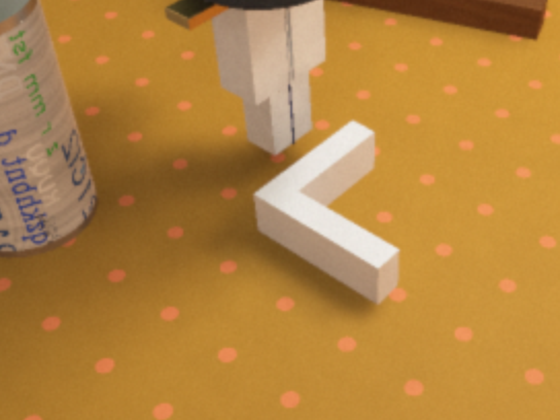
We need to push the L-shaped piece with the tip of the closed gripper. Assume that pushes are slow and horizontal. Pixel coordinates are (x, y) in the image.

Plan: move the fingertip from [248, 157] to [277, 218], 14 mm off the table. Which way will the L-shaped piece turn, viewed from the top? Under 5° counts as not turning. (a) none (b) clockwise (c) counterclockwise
c
